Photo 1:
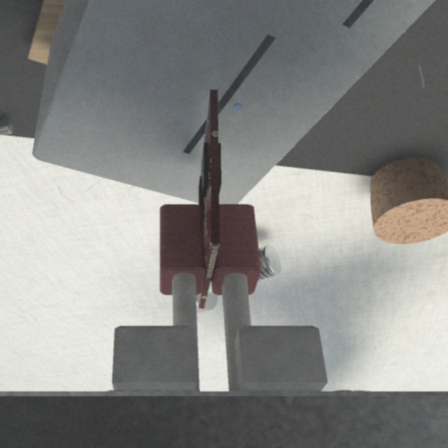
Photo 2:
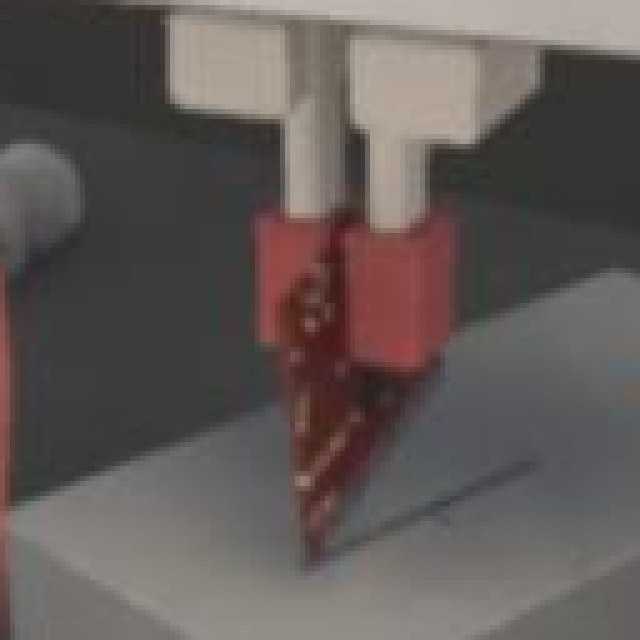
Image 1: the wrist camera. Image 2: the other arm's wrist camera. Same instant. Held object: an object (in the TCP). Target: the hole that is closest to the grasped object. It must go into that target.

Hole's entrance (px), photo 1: (223, 101)
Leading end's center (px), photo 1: (206, 144)
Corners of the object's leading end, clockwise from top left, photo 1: (210, 89), (217, 89), (204, 185), (198, 185)
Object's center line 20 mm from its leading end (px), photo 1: (207, 218)
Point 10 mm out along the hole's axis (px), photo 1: (226, 132)
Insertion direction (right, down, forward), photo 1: [0.01, -0.84, 0.54]
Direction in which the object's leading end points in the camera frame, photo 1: [0.03, -0.91, 0.41]
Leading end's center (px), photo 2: (377, 463)
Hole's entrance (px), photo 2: (423, 512)
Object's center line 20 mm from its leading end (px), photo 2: (363, 329)
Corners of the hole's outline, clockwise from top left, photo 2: (296, 564), (531, 458), (542, 464), (307, 570)
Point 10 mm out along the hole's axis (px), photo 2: (423, 443)
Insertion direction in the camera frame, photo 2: [0.04, 0.91, 0.42]
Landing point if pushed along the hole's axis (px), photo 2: (378, 524)
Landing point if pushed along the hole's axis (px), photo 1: (205, 117)
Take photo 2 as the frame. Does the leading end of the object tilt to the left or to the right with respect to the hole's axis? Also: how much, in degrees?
5 deg right
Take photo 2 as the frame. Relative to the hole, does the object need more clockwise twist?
Yes.
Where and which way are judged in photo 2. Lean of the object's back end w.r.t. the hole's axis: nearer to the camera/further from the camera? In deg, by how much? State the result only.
7 deg nearer
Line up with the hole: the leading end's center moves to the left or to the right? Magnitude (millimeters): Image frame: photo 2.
6 mm right
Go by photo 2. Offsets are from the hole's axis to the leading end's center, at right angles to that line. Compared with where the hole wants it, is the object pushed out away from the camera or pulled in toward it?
Pulled in
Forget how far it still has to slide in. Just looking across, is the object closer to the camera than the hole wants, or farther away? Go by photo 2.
closer
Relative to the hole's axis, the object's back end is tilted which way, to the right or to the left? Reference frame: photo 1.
Left
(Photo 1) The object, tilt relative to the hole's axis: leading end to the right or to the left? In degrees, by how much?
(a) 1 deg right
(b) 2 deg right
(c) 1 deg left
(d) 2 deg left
b
